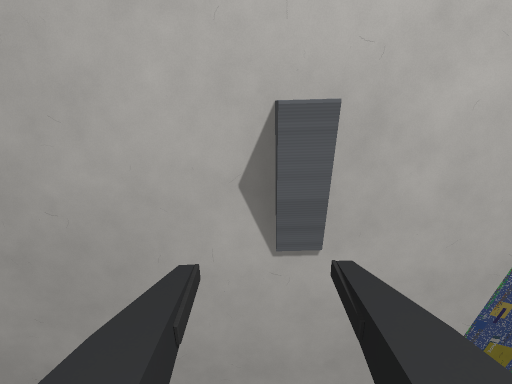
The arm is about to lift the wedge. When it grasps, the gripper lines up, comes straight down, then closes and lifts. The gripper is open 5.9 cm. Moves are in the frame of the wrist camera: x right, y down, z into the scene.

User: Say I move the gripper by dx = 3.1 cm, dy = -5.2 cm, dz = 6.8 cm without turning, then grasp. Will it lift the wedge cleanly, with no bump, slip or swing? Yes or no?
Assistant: Yes
